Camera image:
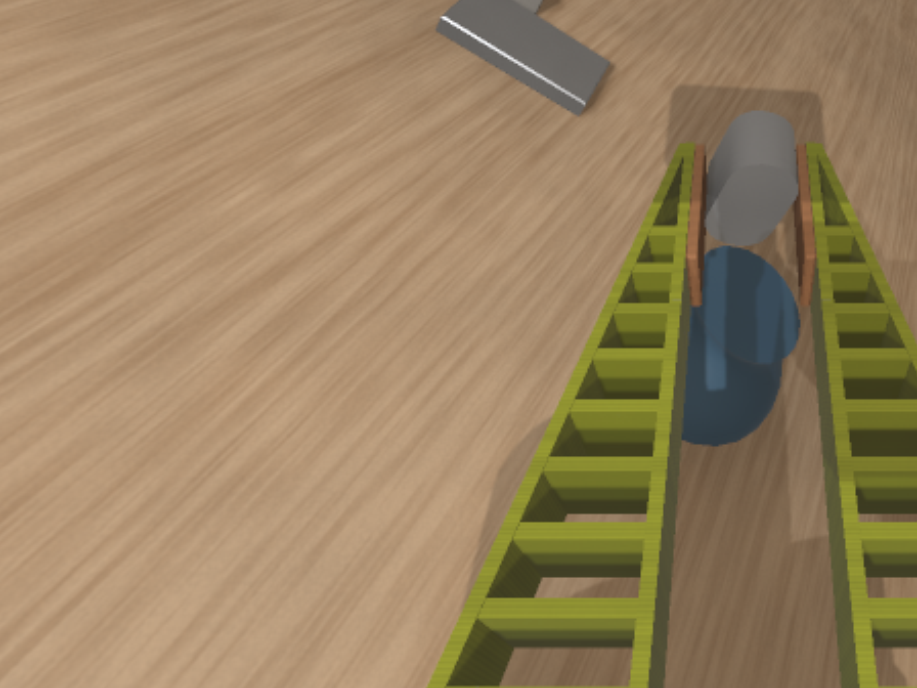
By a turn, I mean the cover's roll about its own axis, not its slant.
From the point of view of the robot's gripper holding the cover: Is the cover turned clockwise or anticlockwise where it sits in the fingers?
clockwise

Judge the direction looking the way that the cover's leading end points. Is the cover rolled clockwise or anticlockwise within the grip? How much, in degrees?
clockwise, 24 deg

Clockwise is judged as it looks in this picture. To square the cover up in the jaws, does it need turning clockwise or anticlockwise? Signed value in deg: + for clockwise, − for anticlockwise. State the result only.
-24

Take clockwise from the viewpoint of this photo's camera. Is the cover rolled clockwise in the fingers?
yes
